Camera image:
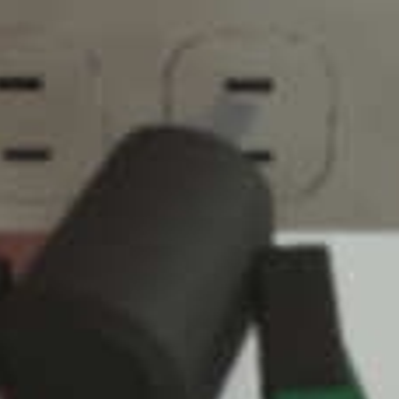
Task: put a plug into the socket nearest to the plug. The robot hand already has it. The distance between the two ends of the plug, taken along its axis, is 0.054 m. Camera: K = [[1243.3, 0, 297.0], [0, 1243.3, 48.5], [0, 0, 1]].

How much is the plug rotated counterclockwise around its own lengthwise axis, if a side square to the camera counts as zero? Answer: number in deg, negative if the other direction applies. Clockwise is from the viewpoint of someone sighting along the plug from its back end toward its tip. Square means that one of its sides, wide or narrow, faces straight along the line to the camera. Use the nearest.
25
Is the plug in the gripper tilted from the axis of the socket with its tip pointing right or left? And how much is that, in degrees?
18° right
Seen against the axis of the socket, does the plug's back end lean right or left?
Left
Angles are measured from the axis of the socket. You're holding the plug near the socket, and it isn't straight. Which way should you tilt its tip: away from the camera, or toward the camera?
away
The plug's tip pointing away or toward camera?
toward
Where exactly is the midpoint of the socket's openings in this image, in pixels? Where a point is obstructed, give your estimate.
(249, 121)
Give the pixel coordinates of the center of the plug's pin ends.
(241, 138)
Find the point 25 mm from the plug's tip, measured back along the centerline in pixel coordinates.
(177, 247)
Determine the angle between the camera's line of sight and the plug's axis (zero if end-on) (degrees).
41
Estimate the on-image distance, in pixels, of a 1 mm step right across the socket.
6.7
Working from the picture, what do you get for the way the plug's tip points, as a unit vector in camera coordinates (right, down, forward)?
[0.30, -0.51, 0.80]
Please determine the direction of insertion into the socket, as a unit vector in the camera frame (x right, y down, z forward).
[0.00, -0.51, 0.86]
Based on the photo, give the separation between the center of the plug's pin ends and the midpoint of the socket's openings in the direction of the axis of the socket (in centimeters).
0.29
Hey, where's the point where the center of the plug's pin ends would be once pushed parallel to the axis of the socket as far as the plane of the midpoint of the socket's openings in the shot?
(242, 127)
